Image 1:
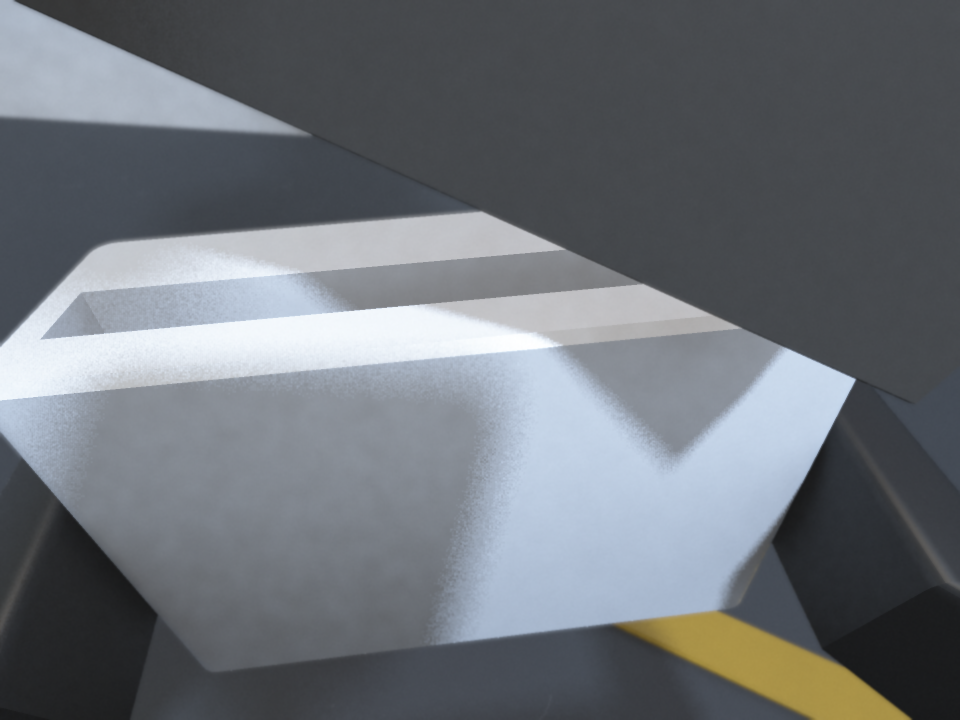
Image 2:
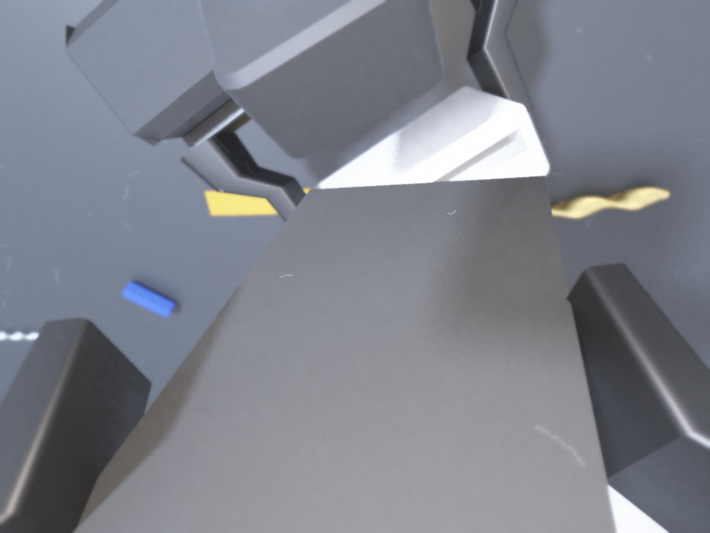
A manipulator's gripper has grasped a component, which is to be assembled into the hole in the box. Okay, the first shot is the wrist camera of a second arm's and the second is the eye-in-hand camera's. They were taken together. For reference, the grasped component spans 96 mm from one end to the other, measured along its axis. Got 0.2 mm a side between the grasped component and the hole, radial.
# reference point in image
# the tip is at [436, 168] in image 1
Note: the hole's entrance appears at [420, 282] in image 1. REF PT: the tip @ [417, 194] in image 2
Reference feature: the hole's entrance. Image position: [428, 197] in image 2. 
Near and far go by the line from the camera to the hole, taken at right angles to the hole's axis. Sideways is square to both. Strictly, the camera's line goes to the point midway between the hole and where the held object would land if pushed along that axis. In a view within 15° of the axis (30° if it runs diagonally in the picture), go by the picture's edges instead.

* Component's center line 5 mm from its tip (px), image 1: [458, 88]
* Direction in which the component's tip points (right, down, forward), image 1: [-0.31, 0.74, 0.60]
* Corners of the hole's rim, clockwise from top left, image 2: [337, 240], [519, 127], [528, 148], [350, 257]
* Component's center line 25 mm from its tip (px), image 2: [401, 246]
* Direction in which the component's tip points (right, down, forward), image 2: [0.26, -0.61, 0.75]
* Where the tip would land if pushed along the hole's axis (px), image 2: [409, 179]
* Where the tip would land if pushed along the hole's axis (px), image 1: [451, 333]
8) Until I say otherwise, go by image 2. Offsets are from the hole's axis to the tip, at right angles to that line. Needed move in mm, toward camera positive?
-8.3 mm
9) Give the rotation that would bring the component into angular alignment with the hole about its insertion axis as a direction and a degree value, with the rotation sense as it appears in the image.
anticlockwise 23 deg
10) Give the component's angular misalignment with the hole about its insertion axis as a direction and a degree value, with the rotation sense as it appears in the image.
clockwise 23 deg
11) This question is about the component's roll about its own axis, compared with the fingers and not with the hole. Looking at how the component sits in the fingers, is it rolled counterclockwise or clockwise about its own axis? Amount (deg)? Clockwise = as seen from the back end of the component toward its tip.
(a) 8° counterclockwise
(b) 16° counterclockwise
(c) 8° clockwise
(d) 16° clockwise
a
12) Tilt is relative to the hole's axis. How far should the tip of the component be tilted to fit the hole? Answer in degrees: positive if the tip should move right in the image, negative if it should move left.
-21°
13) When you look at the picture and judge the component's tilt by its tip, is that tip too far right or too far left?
The tip is too far right.
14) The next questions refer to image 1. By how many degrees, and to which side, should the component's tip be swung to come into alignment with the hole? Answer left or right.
21 degrees, right
